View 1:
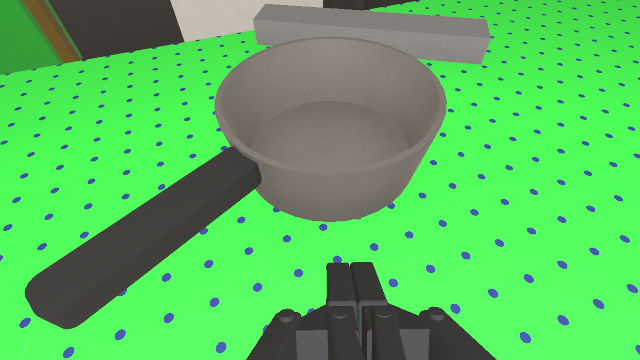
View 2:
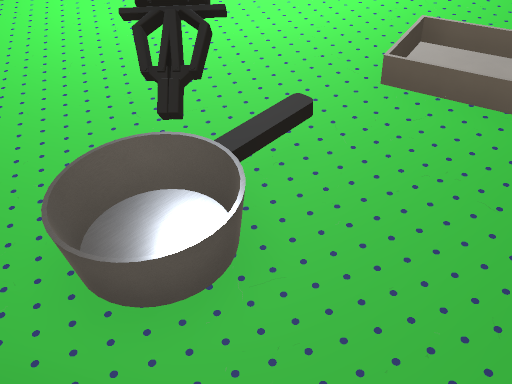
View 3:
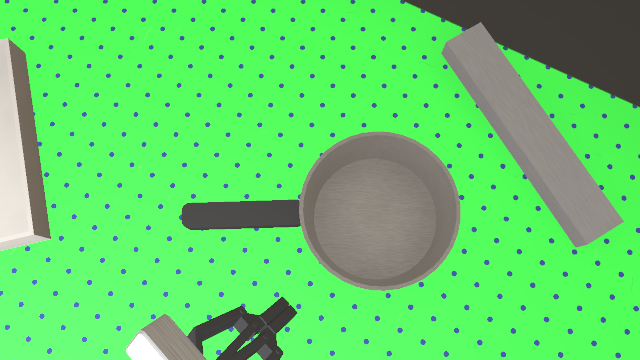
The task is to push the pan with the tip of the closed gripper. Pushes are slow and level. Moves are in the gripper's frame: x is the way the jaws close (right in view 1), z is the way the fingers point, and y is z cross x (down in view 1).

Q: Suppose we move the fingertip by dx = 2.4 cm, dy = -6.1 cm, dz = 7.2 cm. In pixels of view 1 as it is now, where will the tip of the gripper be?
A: (378, 131)

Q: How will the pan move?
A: It slides, and turns counterclockwise by about 20° (seen from above).

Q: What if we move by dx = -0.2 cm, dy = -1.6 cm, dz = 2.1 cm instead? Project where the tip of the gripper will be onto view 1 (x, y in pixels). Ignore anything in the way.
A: (341, 230)

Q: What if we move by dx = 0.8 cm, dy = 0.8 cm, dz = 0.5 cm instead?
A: (366, 297)
